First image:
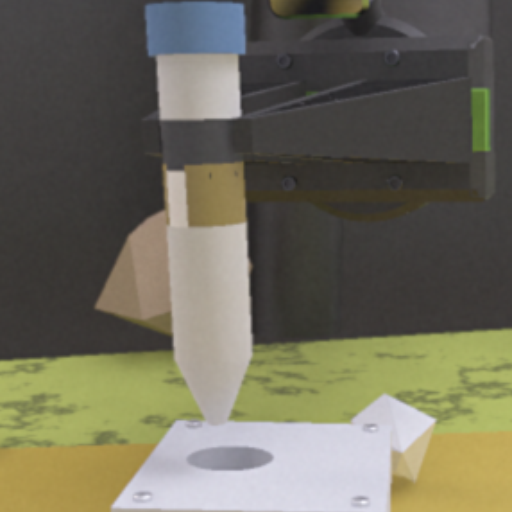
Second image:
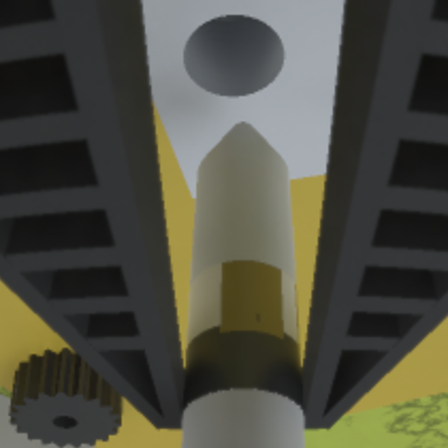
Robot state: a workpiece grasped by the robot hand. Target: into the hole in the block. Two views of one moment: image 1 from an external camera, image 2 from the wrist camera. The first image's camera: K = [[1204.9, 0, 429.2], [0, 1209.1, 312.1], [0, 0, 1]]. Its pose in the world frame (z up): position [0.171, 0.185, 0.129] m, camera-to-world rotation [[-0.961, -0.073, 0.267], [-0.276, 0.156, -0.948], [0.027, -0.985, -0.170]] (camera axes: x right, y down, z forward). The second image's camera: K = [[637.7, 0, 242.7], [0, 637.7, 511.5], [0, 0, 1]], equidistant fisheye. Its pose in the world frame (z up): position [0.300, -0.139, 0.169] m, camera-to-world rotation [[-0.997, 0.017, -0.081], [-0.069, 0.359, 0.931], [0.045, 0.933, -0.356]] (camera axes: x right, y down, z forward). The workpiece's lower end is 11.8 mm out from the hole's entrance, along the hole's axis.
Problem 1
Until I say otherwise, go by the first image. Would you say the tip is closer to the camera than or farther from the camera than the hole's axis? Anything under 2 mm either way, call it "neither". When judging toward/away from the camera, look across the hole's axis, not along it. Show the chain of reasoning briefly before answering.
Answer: The first image: tip at x=217, y=422, hole at x=230, y=458
The second image: tip at x=243, y=130, hole at x=234, y=57
Let g be the gap along the axis, d the offset away from the first image's camera, and s the offset to the right in the first image
s ≈ -3.0 mm
In the first image it looks 8.0 mm out along the axis: 0.96 g + 0.29 d = 8.0
In the second image it looks 15.9 mm out along the axis: 0.47 g - 0.84 d - 0.28 s = 15.9
Solving: g = 11.8 mm, d = -11.3 mm
Answer: Closer
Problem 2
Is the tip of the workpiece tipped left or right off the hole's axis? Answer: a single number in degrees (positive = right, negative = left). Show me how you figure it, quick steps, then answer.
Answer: Tip at x=217, y=422
50 mm back along its center line: x=205, y=204
If it were straight, that would be at x=216, y=204
The difference has a component of 11.1 px left
At about 4.57 px/mm, that's 11.1 / 4.57 = 2.4 mm
Its tail end leans asin(2.4 / 50) = 3° that way, so its tip points right
Answer: 3
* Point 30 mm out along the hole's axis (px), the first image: x=230, y=335
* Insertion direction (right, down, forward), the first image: [-0.03, 0.99, 0.17]
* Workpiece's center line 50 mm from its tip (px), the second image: x=243, y=315
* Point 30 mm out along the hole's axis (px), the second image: x=240, y=134
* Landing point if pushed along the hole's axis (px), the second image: x=240, y=101
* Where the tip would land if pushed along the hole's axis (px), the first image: x=217, y=472
